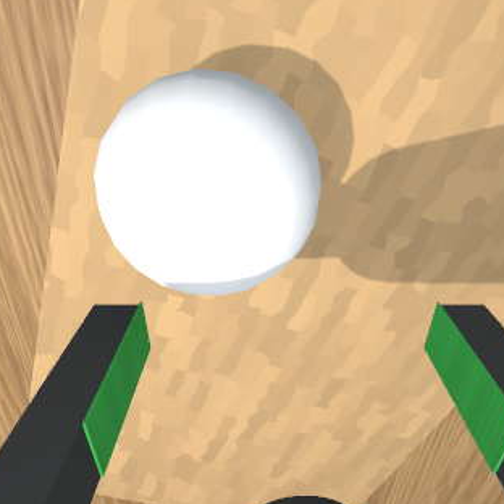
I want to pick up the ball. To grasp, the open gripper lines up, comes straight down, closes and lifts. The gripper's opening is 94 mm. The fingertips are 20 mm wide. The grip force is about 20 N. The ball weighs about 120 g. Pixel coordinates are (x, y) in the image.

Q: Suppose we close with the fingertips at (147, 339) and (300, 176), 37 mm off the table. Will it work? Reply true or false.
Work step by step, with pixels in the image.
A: Way in: a finger hits the ball at (284, 181).
Answer: false
